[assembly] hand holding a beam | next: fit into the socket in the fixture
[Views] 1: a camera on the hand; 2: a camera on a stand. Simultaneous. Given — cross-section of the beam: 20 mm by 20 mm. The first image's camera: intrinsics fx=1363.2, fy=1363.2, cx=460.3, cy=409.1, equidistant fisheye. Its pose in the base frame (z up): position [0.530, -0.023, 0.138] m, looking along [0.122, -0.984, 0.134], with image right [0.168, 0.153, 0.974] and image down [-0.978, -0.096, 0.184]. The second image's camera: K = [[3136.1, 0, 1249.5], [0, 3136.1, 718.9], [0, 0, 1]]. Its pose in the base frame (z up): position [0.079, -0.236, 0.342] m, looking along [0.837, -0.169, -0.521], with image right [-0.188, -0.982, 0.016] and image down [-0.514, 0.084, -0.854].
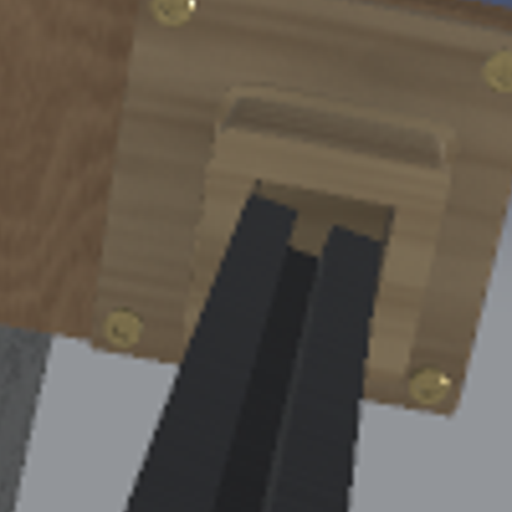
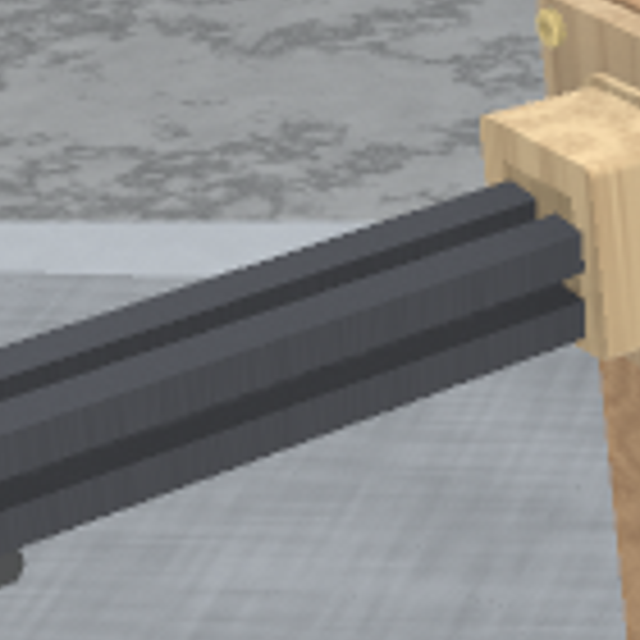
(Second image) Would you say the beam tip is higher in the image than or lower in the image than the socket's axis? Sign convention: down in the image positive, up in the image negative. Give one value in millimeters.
3
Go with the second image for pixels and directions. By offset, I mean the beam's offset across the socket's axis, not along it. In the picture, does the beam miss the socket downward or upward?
It misses downward in the picture.
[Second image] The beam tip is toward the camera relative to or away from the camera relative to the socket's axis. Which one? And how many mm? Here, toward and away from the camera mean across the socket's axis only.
toward, 2 mm
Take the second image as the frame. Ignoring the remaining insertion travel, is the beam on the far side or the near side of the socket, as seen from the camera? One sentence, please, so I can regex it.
It is on the near side.
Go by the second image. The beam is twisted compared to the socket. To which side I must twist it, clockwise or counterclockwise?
Counterclockwise
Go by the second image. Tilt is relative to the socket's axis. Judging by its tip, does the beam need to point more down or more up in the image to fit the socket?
down
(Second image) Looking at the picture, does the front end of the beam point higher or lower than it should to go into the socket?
higher
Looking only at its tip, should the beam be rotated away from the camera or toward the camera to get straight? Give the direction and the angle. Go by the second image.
Toward the camera, 1.9°
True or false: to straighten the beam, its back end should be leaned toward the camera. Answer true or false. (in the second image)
false
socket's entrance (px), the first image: (312, 259)
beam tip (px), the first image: (291, 277)
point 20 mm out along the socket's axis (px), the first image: (303, 310)
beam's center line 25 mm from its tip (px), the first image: (271, 353)
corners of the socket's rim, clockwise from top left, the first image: (255, 179), (396, 207), (368, 337), (231, 311)
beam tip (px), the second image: (547, 259)
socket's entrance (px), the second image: (543, 238)
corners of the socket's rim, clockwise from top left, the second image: (503, 161), (571, 197), (583, 314), (516, 276)
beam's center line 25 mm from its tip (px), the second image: (415, 305)
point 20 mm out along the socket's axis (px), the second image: (435, 269)
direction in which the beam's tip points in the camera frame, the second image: [0.70, -0.38, 0.60]
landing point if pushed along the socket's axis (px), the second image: (554, 257)
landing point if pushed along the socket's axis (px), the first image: (292, 274)
